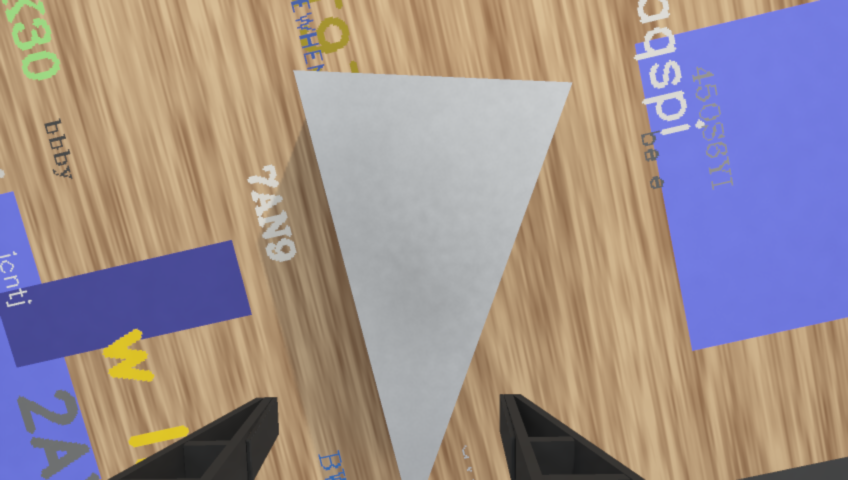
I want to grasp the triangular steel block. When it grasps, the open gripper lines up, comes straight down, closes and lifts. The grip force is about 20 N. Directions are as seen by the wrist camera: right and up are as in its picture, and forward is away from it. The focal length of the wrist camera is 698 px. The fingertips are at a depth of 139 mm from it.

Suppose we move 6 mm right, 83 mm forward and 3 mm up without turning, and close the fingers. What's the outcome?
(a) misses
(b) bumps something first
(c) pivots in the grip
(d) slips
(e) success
c

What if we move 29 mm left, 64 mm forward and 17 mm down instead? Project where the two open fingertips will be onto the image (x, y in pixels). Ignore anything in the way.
(224, 418) and (375, 416)

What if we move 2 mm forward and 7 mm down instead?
(280, 445) and (498, 443)
